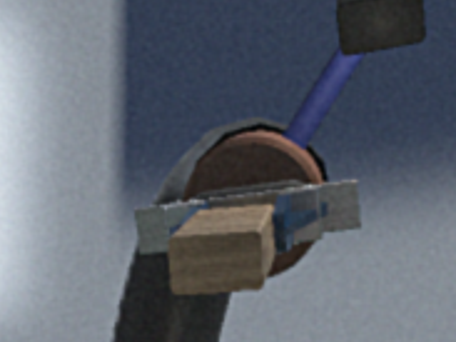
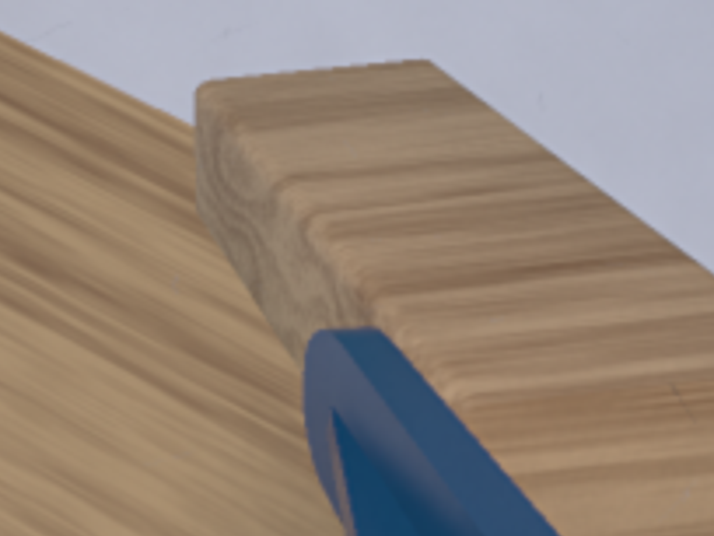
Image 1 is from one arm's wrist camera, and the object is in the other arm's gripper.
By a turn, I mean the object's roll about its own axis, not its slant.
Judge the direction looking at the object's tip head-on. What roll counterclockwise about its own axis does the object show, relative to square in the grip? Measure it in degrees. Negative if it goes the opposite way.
-3
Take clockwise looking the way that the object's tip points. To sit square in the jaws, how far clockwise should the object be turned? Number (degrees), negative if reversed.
3
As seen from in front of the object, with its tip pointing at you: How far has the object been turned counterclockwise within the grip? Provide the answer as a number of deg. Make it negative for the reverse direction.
-3
